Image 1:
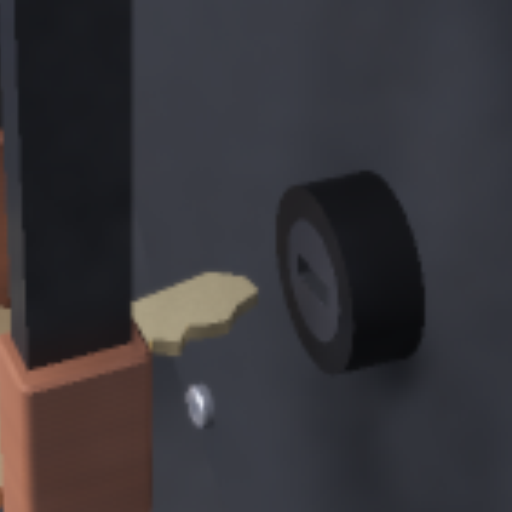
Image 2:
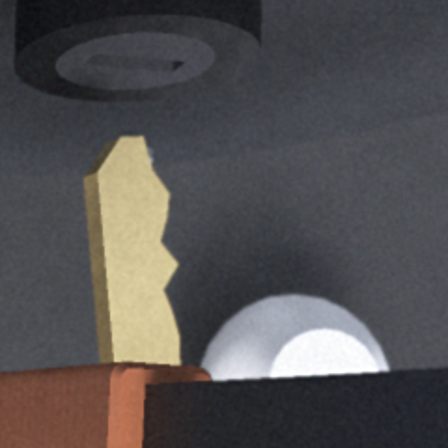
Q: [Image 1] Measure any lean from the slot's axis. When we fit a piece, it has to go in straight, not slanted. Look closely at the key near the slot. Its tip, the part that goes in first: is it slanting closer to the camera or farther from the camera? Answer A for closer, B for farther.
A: B

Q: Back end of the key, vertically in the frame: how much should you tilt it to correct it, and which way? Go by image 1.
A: 8°, up

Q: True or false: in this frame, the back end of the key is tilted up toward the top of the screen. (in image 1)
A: False

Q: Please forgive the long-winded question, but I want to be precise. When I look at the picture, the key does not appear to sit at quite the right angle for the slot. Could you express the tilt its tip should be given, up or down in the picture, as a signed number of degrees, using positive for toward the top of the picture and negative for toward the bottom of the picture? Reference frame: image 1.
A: -8°

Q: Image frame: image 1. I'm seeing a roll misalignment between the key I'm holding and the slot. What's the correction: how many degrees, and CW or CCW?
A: 13° CCW
